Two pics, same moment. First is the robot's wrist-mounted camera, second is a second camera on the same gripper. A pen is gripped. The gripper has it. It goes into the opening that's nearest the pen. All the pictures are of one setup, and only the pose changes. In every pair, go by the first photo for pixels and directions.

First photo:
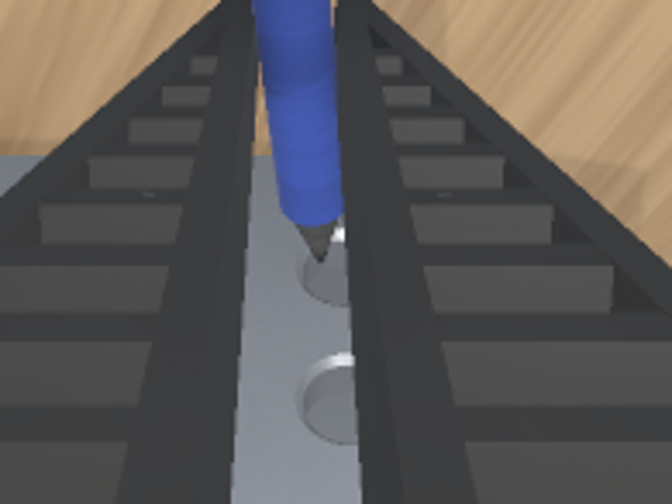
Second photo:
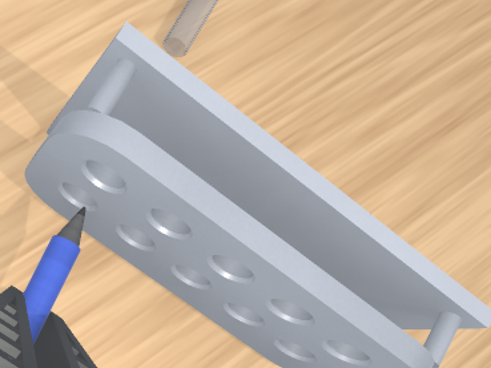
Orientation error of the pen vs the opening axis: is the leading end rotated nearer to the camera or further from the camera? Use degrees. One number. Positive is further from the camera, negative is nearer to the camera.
-0.2
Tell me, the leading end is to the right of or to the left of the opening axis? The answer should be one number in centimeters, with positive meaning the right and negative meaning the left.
-0.31
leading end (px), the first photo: (321, 261)
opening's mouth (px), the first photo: (344, 267)

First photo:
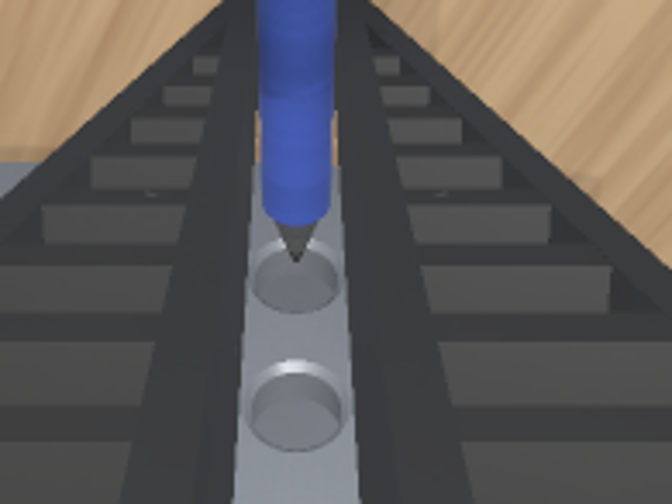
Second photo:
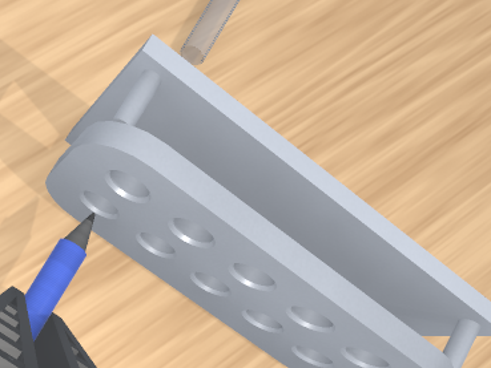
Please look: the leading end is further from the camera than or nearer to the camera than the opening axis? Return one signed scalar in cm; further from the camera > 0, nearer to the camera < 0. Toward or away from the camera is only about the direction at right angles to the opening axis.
0.00
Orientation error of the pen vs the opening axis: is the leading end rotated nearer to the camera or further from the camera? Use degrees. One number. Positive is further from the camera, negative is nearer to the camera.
0.0
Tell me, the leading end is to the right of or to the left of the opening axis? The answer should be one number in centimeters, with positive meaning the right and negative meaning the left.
0.00
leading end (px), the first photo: (296, 260)
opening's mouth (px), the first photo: (296, 274)

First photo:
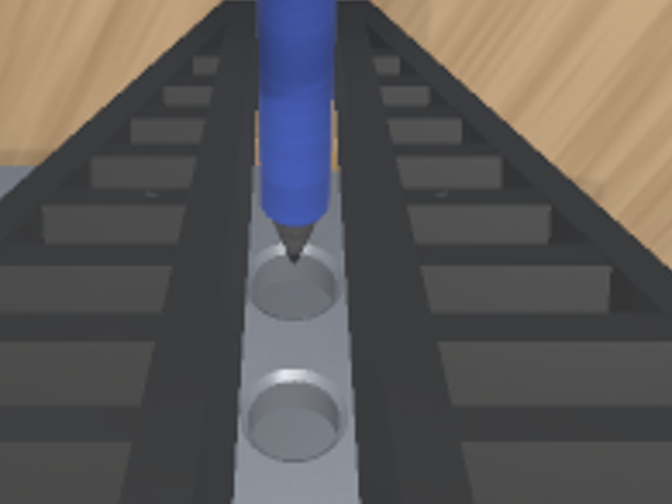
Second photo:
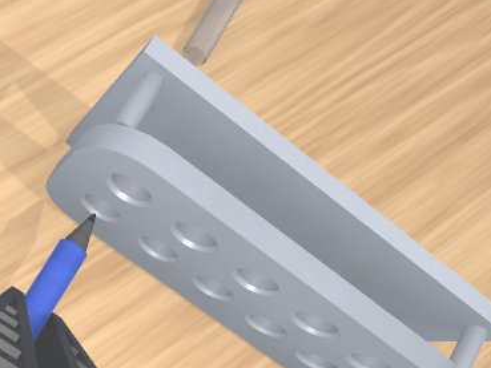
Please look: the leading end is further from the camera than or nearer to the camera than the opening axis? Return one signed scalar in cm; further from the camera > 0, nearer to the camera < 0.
0.22
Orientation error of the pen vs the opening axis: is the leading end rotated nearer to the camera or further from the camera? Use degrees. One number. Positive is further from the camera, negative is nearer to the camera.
-0.1
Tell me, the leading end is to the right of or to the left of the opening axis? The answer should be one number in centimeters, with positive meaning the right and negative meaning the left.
0.00
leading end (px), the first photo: (294, 261)
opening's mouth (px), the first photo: (294, 280)

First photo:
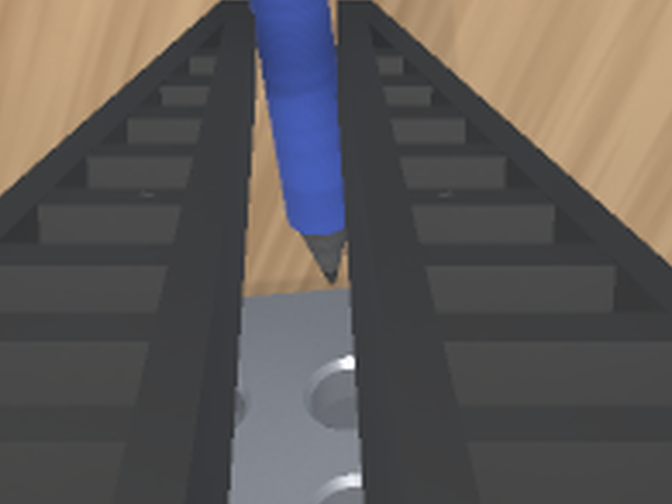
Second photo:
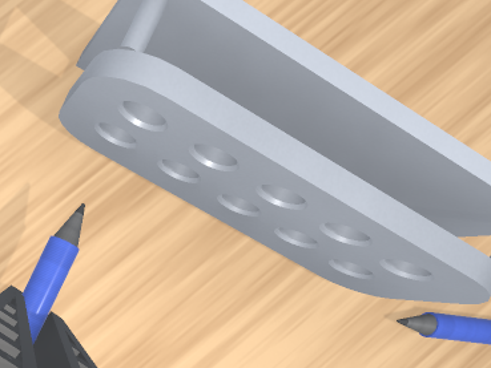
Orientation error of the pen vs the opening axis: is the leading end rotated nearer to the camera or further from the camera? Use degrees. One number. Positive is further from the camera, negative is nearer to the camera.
0.0
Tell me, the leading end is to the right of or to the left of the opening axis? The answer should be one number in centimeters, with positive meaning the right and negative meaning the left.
-0.03
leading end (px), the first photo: (332, 282)
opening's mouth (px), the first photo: (350, 392)

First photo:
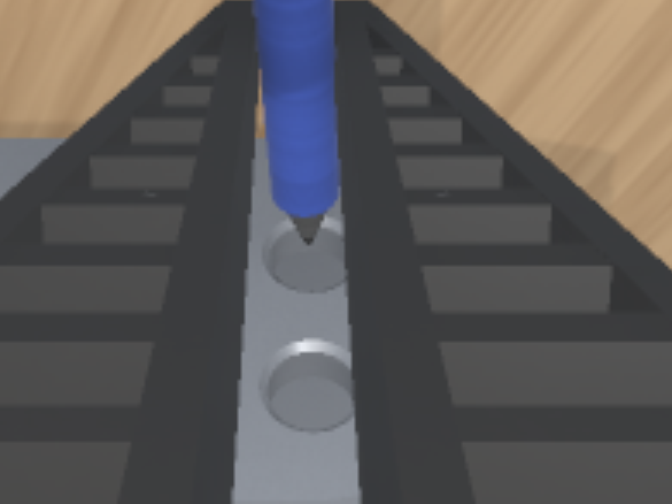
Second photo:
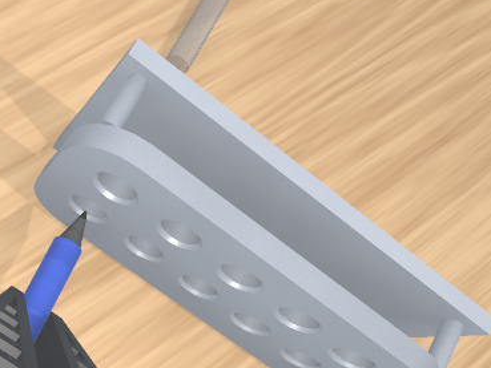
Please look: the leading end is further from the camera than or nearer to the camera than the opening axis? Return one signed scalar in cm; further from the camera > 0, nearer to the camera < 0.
0.15
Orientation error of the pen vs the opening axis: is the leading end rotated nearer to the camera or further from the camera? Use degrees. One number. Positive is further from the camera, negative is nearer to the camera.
3.5
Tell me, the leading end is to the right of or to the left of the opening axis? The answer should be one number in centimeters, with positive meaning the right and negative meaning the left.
-0.03
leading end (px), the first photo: (309, 242)
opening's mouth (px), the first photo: (311, 252)
